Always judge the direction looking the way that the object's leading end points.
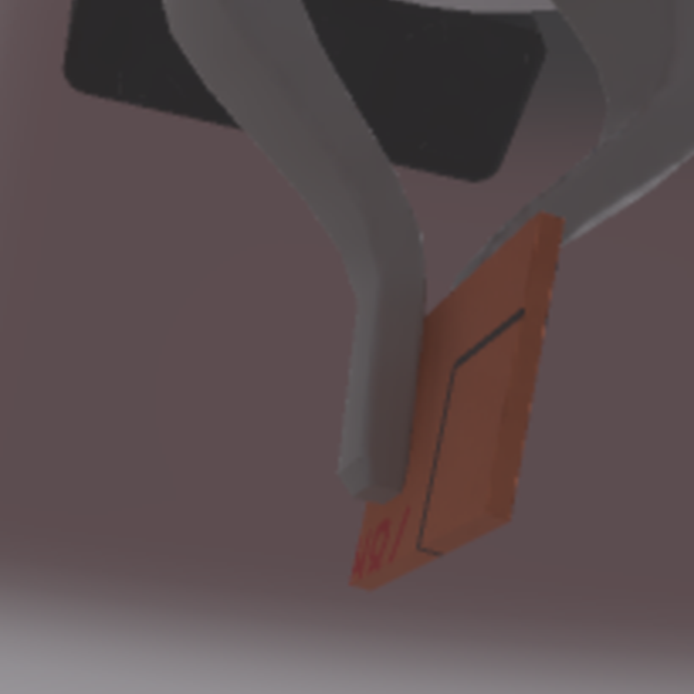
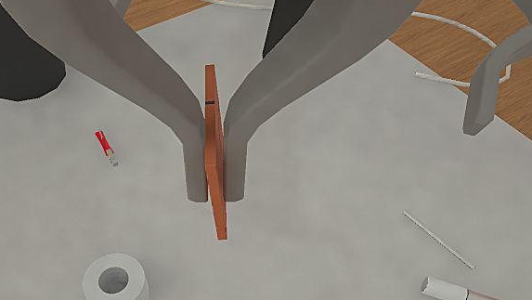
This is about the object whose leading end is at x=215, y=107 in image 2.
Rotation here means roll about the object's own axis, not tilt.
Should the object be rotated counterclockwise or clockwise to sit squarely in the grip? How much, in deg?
6° clockwise
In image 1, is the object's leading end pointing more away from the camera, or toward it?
Toward
